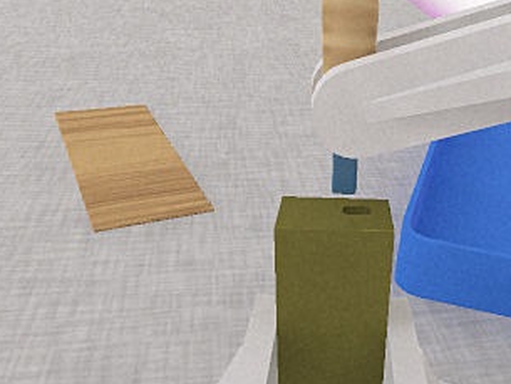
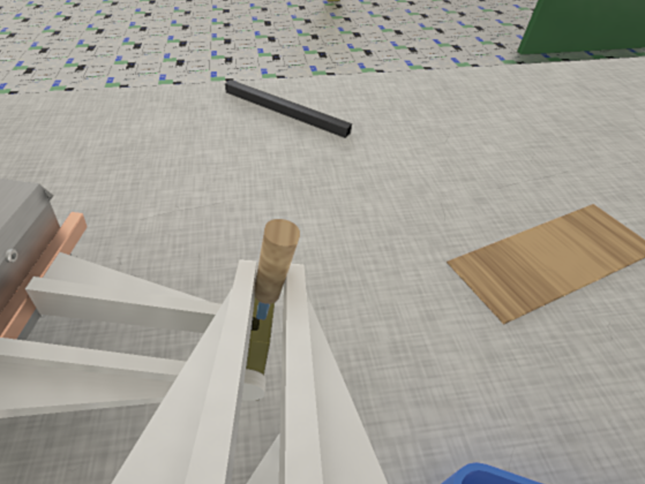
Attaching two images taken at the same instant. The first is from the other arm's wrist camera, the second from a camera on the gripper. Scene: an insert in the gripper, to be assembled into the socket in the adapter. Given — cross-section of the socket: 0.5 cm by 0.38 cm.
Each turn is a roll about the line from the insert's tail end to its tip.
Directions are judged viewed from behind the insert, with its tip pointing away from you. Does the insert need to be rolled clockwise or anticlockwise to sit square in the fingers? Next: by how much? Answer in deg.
anticlockwise, 3°
